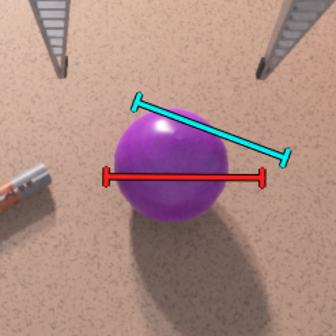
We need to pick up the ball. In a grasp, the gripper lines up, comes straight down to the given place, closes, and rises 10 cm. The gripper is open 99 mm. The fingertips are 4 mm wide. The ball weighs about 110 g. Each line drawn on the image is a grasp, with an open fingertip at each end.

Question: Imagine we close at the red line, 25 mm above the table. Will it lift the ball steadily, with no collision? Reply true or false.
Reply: true
